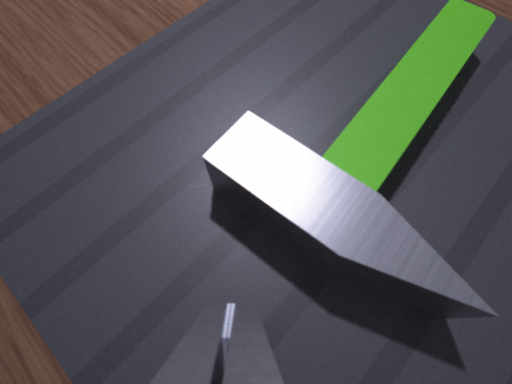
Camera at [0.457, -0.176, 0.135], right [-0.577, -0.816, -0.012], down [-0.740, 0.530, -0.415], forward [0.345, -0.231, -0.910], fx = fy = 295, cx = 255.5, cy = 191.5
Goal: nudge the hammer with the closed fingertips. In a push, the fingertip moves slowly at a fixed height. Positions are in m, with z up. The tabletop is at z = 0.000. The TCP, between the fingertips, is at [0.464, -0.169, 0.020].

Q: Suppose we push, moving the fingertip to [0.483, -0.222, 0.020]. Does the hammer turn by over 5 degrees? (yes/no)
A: no
